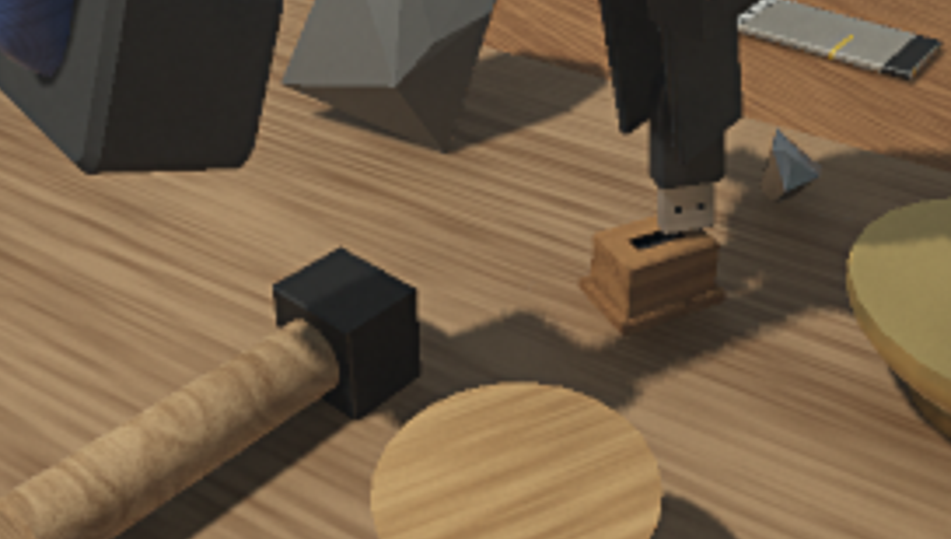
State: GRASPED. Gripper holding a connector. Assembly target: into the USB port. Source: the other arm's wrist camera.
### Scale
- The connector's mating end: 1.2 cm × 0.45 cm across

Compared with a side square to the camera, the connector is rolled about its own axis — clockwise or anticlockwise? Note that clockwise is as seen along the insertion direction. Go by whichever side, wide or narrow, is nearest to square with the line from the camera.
anticlockwise
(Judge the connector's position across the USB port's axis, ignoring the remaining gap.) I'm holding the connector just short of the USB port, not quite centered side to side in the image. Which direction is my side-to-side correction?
Leftward.
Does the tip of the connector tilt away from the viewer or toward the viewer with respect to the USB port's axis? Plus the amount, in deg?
toward, 5°
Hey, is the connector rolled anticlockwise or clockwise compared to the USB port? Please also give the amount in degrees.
Unclear from this view: somewhere between 29° clockwise and 1° clockwise. I'd look again from closer, or from another side.
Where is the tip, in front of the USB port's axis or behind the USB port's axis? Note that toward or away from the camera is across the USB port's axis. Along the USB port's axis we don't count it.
behind
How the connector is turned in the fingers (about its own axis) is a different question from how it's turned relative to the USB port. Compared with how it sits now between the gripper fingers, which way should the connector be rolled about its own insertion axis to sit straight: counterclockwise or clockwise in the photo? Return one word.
counterclockwise
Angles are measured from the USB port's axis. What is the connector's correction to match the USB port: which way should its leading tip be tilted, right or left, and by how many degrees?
Left, 5 degrees
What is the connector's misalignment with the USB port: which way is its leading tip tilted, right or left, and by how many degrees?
Right, 5 degrees
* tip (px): (685, 226)
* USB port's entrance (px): (656, 238)
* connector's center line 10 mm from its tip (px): (686, 186)
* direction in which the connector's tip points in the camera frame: [0.03, 0.92, 0.40]
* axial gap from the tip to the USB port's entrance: 2.5 mm
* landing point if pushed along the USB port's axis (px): (684, 235)
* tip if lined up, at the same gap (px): (657, 228)
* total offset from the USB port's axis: 6.7 mm
